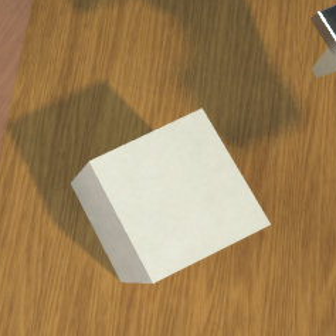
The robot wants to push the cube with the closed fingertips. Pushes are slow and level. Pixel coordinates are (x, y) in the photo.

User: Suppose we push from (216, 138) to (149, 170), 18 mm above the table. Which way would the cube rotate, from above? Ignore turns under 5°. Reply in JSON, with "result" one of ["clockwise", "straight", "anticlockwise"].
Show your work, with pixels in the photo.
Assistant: In the photo, it goes mostly left.
The center of mass is at (158, 201). Projected to the push's height, it's at (151, 204).
The push's line passes above the center of mass.
Pushing left, above the center of mass, turns it counterclockwise.
Answer: {"result": "anticlockwise"}
